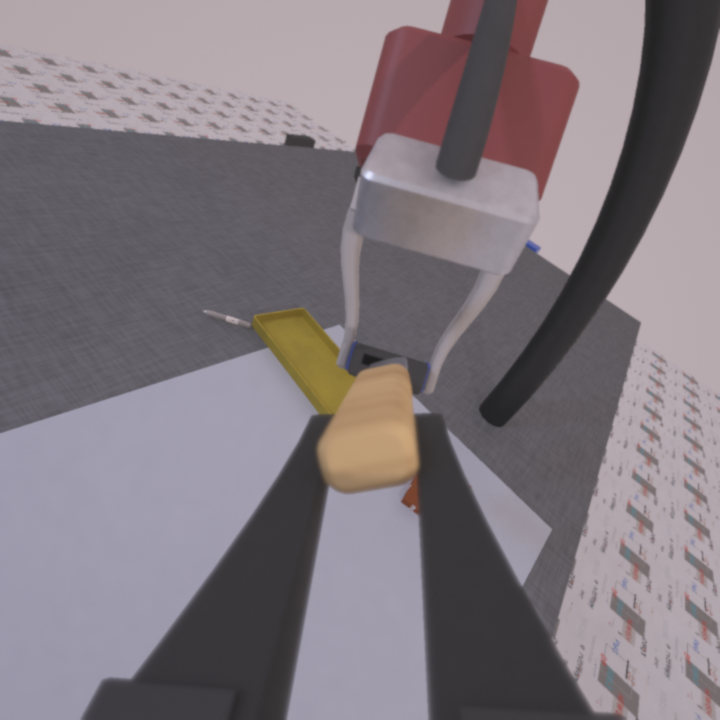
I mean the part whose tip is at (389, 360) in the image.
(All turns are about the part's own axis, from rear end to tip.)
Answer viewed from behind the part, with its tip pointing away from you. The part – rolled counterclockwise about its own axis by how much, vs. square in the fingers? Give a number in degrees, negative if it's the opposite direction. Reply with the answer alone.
10.8

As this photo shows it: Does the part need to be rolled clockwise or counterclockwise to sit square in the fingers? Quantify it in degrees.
clockwise, 10.8 degrees

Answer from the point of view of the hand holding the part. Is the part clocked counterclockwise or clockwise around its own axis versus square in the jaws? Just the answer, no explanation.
counterclockwise
